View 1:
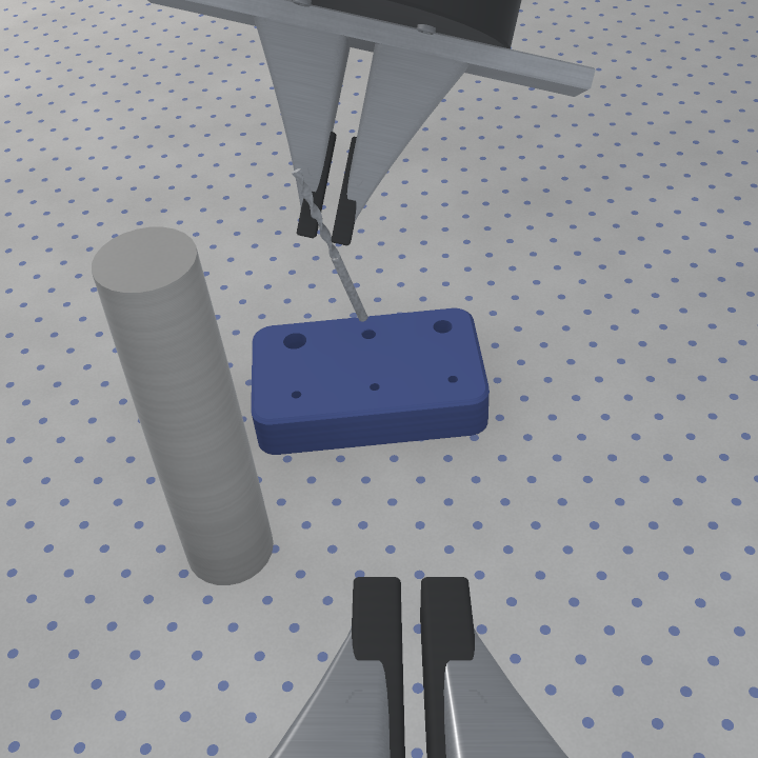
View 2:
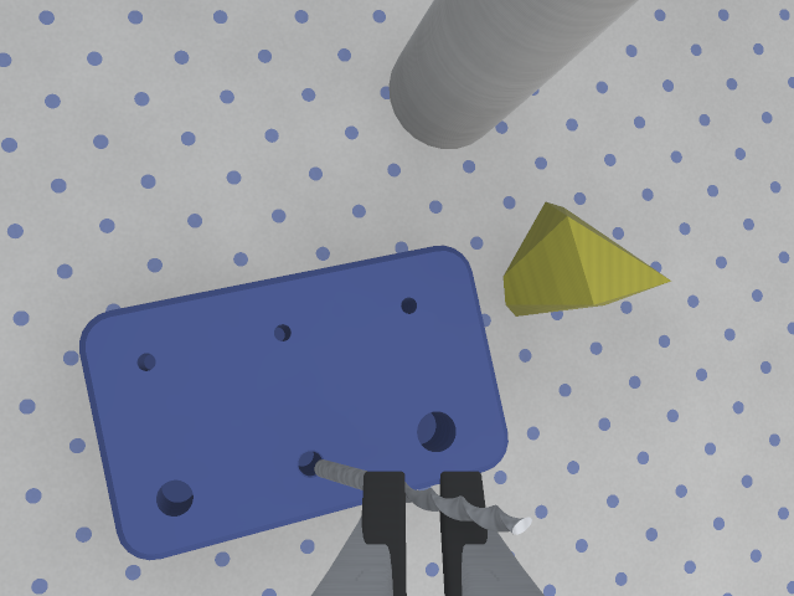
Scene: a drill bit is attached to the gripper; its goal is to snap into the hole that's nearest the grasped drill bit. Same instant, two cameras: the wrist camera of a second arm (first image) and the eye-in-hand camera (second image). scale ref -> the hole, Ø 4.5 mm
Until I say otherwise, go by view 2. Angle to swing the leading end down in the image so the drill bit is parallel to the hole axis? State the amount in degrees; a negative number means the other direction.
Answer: 0
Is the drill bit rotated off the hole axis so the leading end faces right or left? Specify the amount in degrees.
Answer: 16° left
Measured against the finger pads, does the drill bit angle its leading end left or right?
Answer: left
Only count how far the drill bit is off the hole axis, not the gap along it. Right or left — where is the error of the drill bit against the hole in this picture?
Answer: Right
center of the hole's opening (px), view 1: [368, 333]
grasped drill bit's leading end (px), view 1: [363, 319]
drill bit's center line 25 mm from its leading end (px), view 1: [336, 259]
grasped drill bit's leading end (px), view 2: [321, 468]
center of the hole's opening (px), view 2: [310, 463]
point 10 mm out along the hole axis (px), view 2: [317, 471]
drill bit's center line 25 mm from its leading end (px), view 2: [388, 487]
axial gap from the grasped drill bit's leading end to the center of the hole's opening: 6.3 mm
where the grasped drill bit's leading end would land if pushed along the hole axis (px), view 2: [317, 463]
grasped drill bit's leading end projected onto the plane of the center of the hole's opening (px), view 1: [365, 333]
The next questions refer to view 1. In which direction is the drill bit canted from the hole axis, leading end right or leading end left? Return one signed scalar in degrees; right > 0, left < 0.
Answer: +15
